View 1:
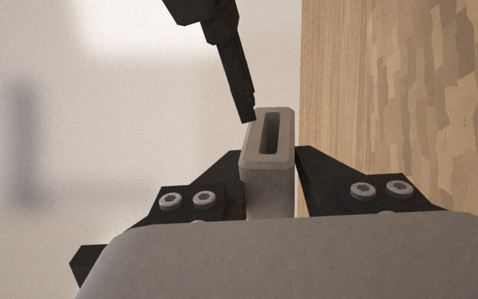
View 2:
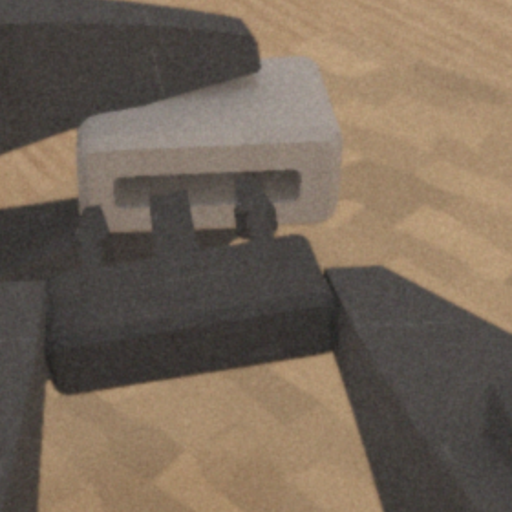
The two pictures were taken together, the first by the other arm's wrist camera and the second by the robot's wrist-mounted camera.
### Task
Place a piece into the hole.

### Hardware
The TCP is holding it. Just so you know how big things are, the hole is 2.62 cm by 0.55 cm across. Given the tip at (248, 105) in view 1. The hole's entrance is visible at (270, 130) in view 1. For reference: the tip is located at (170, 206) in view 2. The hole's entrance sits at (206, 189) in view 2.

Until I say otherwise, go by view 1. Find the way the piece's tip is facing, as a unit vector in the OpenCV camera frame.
[0.29, 0.83, 0.48]

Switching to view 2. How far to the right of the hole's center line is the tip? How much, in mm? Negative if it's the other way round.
-5.1

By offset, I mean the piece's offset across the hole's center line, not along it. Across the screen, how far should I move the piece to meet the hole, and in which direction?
5.1 mm to the right

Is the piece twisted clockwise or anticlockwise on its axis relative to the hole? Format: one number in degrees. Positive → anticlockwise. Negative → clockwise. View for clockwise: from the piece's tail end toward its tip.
8.1

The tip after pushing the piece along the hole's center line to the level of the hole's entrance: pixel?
(166, 157)

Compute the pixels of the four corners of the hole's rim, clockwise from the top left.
(112, 176), (302, 168), (299, 202), (114, 209)

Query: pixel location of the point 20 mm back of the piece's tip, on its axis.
(179, 273)

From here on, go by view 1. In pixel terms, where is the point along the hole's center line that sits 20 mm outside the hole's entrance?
(267, 72)

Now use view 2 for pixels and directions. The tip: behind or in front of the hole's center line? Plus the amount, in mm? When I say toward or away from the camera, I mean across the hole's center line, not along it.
5.9 mm in front

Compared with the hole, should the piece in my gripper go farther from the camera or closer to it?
It should go farther from the camera.

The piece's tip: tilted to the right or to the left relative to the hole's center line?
Left

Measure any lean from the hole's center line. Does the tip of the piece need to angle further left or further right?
Further right

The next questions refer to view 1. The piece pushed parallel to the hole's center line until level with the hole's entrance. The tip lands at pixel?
(252, 140)

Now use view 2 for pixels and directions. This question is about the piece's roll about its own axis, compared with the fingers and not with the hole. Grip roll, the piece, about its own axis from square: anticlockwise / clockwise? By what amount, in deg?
8.1 degrees anticlockwise

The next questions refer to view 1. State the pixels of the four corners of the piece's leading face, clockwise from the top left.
(242, 93), (254, 89), (256, 120), (241, 124)

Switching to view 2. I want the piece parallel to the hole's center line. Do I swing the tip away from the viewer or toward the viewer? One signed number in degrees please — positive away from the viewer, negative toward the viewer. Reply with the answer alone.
-10.8

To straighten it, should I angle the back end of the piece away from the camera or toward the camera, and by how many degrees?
Away from the camera, 10.8 degrees

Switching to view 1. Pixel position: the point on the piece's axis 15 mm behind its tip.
(233, 55)

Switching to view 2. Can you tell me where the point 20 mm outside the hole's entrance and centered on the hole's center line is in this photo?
(217, 274)

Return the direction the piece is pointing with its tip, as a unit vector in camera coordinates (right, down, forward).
[0.03, -0.43, 0.90]

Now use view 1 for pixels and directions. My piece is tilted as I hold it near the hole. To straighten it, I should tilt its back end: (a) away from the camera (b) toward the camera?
b

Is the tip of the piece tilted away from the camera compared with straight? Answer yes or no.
no
